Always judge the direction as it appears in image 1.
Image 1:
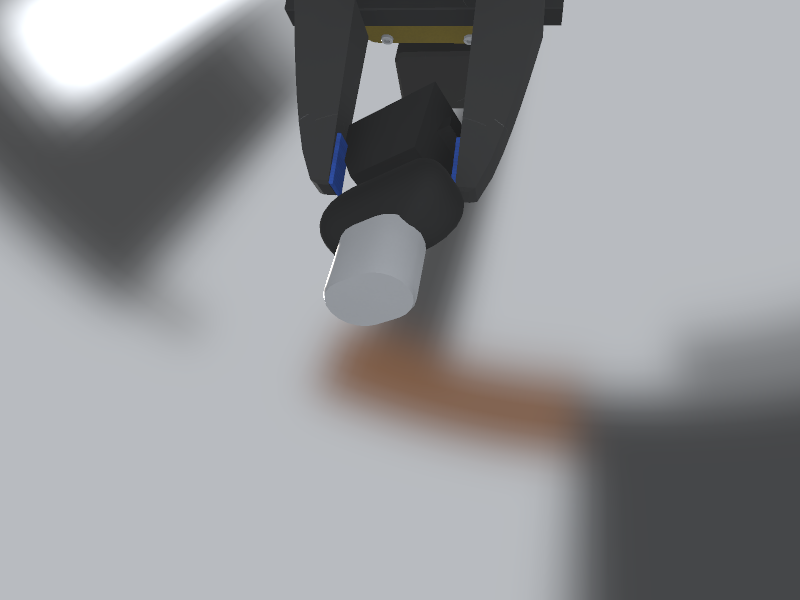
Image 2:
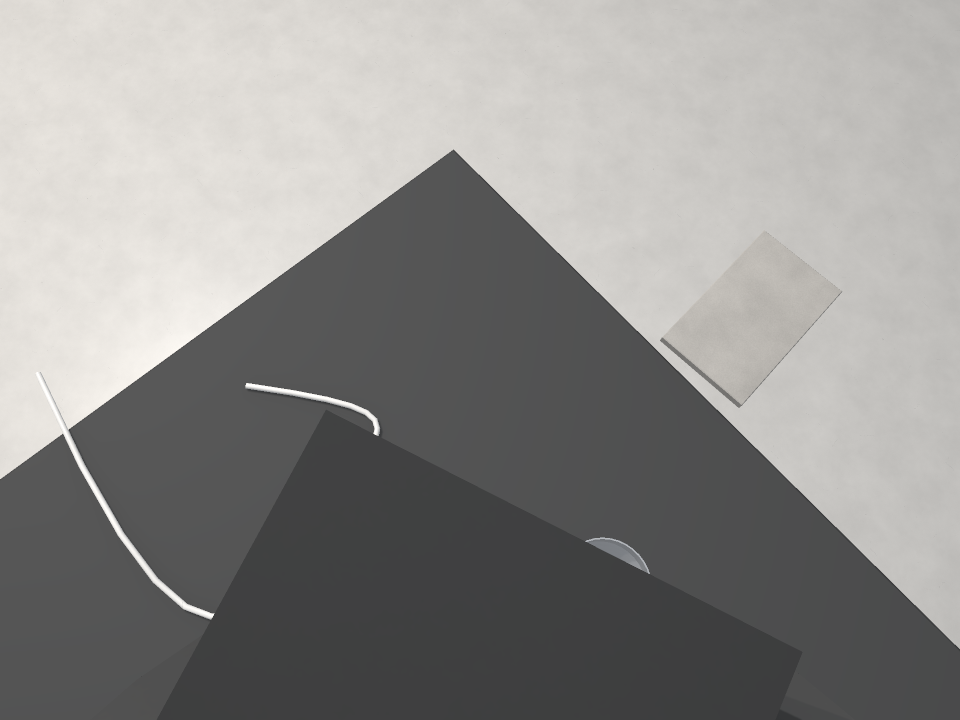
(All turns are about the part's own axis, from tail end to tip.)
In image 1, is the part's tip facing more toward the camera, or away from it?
Toward
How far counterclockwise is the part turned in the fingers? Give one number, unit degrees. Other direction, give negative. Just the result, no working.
28
